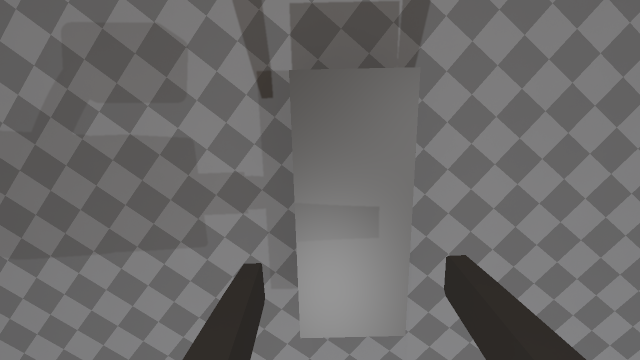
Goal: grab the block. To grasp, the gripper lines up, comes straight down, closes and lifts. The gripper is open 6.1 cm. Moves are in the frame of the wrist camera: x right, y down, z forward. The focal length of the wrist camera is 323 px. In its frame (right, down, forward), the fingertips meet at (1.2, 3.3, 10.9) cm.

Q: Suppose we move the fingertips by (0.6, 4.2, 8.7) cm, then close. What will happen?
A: It's held firmly, and lifts cleanly.
